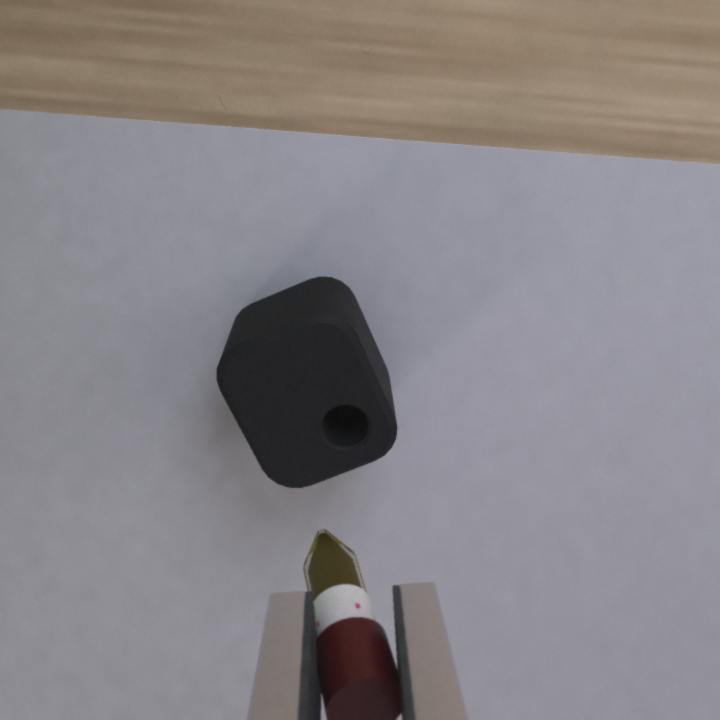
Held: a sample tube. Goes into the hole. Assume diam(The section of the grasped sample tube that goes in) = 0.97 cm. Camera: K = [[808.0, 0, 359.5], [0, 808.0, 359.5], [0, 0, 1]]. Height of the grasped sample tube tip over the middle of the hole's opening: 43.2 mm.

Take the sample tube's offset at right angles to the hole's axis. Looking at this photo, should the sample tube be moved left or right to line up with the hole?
It should be moved right.
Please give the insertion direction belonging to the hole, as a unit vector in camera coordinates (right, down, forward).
[-0.03, -0.37, 0.93]
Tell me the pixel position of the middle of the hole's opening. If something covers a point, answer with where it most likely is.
[345, 427]
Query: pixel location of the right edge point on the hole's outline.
[368, 427]
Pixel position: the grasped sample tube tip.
[322, 534]
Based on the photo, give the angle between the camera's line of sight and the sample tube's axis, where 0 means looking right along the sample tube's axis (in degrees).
40 deg
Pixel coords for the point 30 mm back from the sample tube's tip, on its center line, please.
[354, 659]
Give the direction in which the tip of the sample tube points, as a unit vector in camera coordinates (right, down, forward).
[-0.20, -0.45, 0.87]
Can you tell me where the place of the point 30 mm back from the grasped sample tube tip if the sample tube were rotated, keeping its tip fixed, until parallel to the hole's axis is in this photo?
[319, 648]
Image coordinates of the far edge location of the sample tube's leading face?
[322, 539]
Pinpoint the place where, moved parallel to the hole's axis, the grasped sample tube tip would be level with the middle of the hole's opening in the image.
[325, 429]
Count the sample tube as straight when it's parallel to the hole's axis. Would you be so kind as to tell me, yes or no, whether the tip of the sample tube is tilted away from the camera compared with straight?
No
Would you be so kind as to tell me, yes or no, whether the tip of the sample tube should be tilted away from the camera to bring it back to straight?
Yes
